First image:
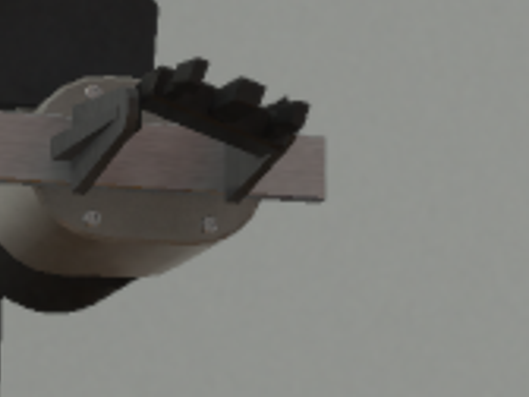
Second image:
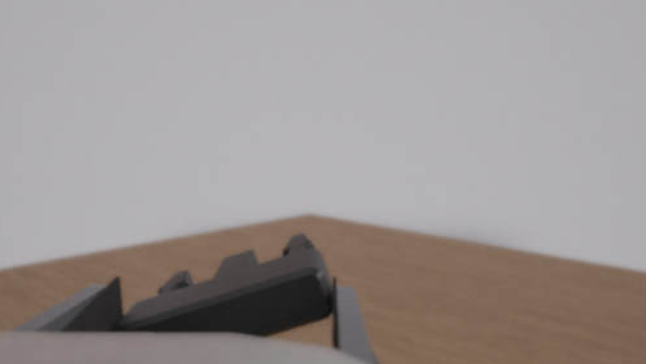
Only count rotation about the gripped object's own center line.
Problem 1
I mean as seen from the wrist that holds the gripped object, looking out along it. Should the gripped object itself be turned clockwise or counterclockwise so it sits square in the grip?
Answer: Clockwise

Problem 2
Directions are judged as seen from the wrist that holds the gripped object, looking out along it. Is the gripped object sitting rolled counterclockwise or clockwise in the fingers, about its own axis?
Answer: Counterclockwise

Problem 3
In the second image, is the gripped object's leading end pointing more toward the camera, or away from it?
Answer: Away

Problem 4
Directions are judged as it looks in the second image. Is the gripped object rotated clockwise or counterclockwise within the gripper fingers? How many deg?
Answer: 18° counterclockwise
